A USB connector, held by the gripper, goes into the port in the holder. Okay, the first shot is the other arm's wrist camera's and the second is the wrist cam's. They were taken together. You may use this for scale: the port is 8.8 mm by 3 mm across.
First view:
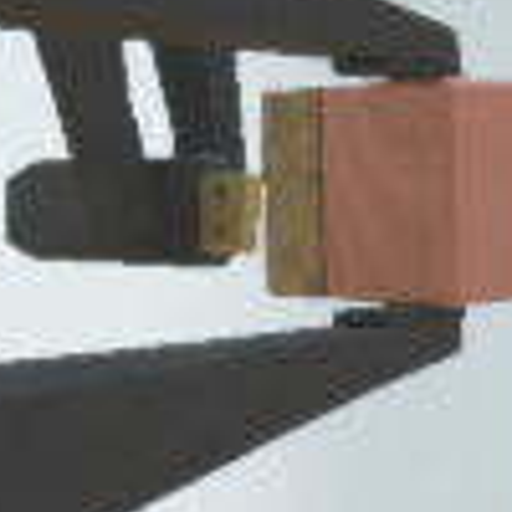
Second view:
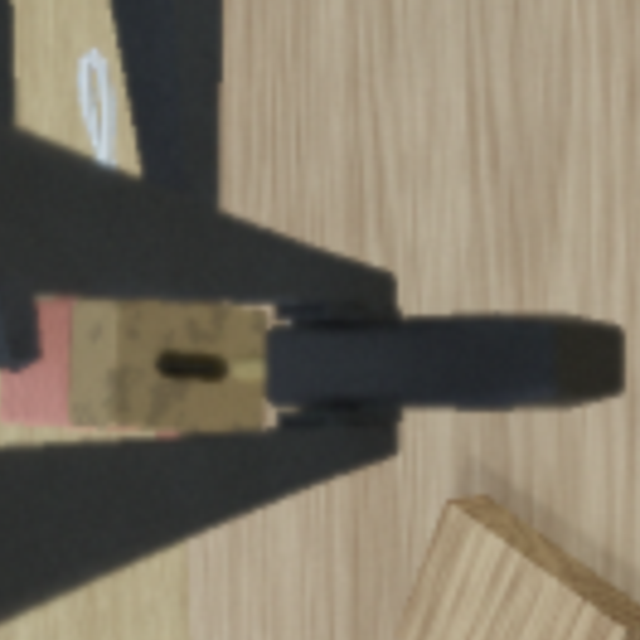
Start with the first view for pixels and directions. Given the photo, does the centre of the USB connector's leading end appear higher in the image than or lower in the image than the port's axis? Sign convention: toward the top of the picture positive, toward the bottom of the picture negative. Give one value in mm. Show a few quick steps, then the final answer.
Tip at (252,212), port at (313,191)
Gap along the axis ≈ 9.2 mm
Pushed straight in, it lands at (314,213)
Its miss has a component of 22.4 px toward the bottom of the picture
Scale that way ≈ 10.58 px/mm
Offset = 22.4 / 10.58 = 2.1 mm
Final answer: -2.1
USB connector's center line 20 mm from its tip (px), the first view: (133,211)
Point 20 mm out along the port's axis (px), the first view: (184,191)
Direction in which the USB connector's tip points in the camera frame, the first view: [0.71, 0.00, -0.71]
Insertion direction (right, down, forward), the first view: [0.71, 0.00, -0.71]
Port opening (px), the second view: (192,366)
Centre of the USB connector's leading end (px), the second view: (264,367)
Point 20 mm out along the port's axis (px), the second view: (317,363)
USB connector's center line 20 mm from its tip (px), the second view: (403,364)
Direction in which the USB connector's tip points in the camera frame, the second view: [-0.64, -0.01, 0.77]
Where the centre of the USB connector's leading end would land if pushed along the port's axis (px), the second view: (209,368)
